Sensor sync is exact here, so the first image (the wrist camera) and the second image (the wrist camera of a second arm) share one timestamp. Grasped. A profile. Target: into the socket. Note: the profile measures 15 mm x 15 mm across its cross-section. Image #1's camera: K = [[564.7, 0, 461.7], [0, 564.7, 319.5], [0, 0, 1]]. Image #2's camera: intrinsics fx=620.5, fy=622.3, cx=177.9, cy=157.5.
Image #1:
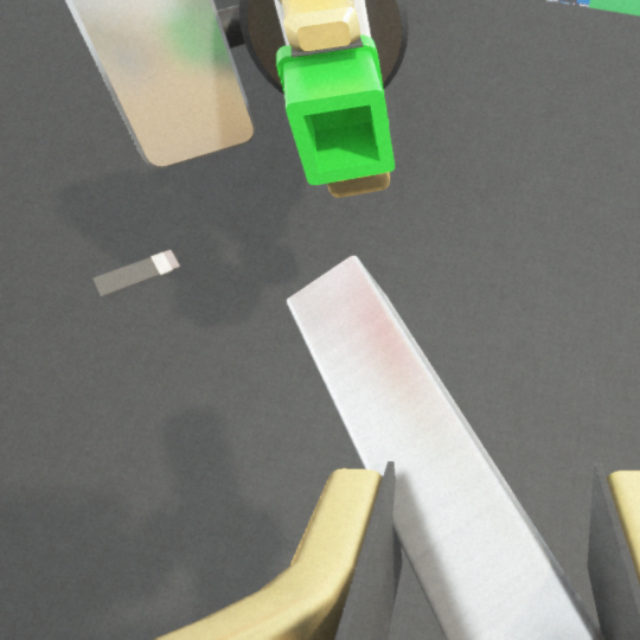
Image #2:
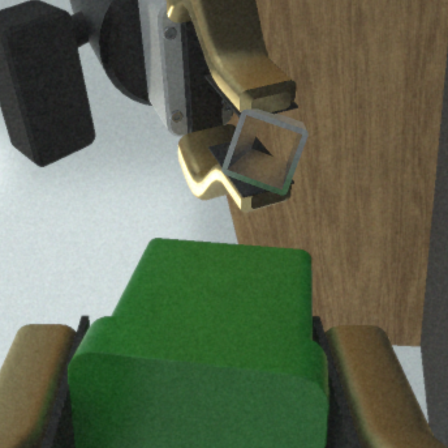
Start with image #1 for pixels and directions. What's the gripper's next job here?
Swing the profile's rear end 15.4 degrees left, pivoting on its tip. Turn it 17.0 degrees clockwise, as seen from its rear end. Shift the profile 6 mm right and 2 mm to the near side. Then guide it straight in.
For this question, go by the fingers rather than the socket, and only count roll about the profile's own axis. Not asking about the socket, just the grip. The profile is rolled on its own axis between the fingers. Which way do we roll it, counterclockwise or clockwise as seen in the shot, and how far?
Clockwise, 17.2°
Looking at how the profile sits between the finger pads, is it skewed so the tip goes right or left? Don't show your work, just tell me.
Left
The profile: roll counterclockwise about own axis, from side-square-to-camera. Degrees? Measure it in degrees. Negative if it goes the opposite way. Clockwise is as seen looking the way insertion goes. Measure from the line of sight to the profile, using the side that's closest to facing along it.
8.7
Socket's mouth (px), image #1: (343, 139)
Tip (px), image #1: (339, 299)
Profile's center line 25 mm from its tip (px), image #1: (394, 396)
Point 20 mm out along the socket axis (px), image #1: (352, 187)
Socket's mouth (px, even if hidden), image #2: (226, 314)
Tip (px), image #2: (264, 152)
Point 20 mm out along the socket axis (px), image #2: (241, 247)
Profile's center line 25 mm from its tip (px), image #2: (269, 145)
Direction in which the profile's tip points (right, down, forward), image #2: [-0.19, 0.08, -0.98]
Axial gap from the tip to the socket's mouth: 52 mm
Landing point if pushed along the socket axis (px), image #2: (238, 277)
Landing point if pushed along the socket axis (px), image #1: (320, 149)
